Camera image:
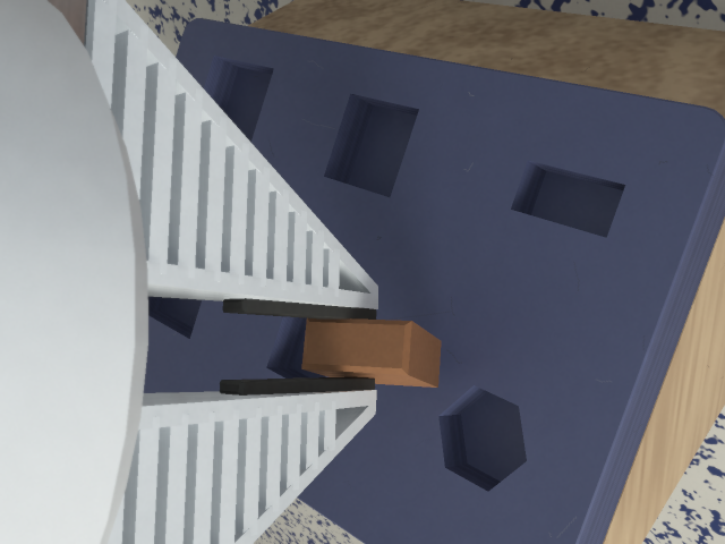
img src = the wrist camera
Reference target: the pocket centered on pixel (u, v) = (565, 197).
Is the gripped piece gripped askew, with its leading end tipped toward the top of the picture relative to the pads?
no
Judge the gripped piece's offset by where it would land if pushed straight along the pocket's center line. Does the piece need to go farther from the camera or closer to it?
Closer to the camera, by 23.7 mm.
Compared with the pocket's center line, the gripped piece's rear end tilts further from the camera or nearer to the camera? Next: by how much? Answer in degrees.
15.7 degrees nearer
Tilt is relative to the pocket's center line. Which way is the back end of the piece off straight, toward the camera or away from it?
Toward the camera, by 15.7°.
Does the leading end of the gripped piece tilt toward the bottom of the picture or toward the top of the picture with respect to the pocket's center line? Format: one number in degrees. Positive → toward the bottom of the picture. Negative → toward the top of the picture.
9.9
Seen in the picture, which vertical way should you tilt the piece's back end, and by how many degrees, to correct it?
Down, 9.9°
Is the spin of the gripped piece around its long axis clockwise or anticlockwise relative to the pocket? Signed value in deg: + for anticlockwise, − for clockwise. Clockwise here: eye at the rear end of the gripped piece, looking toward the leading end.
20.1
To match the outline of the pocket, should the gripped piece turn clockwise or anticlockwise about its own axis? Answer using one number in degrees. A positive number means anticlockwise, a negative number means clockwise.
-20.1
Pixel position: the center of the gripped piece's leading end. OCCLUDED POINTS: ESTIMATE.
(394, 362)
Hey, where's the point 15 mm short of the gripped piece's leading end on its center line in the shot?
(371, 352)
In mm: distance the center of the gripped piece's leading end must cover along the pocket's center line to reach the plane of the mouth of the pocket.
6.0 mm
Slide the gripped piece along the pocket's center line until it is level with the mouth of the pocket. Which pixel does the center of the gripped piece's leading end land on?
(410, 363)
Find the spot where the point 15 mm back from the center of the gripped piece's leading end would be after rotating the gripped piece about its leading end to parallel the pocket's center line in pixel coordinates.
(347, 360)
